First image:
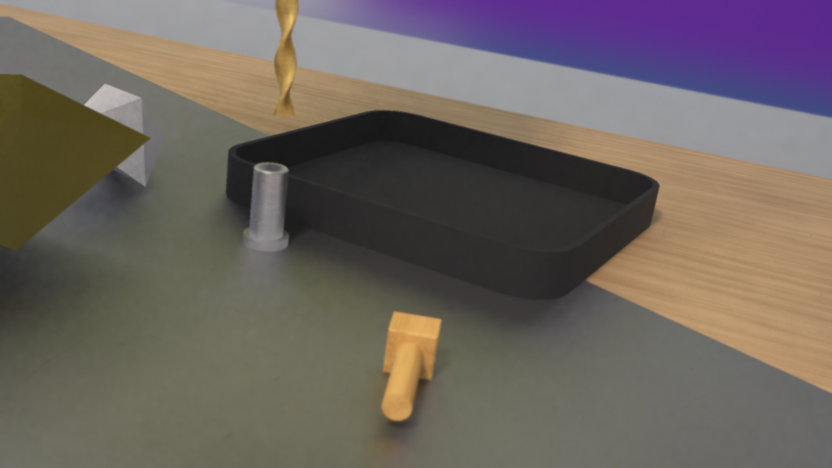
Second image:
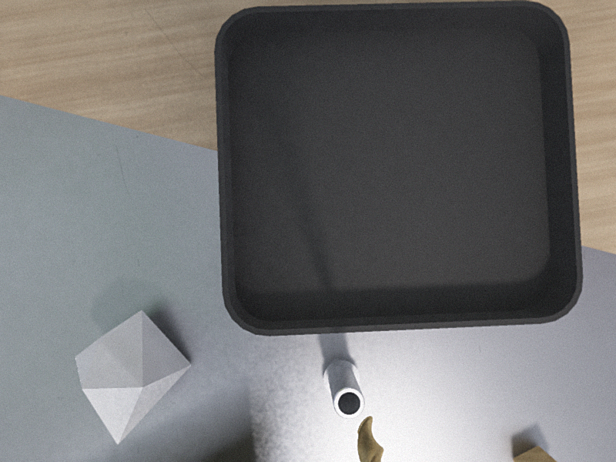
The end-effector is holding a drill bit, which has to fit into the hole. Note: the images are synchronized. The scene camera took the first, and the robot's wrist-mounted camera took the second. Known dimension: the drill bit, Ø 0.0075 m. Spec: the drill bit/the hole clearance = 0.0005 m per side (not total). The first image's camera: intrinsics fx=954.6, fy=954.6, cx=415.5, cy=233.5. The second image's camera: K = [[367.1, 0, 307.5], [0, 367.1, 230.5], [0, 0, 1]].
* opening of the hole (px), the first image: [271, 167]
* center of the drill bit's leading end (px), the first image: [284, 115]
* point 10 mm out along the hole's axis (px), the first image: [273, 139]
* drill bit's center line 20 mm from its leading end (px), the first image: [285, 54]
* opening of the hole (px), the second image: [349, 403]
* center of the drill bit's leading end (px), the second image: [365, 425]
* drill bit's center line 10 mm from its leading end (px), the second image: [369, 443]
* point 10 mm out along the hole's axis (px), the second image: [353, 416]
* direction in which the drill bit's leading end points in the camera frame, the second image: [0.04, 0.02, 1.00]
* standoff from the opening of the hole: 18.7 mm
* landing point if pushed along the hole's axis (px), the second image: [356, 400]
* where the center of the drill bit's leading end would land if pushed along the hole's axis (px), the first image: [279, 168]
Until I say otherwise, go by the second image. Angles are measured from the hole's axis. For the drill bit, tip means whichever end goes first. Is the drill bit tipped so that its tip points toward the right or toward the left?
Its tip points toward the right.
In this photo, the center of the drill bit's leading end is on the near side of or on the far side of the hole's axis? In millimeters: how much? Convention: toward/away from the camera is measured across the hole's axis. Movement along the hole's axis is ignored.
0.4 mm to the near side
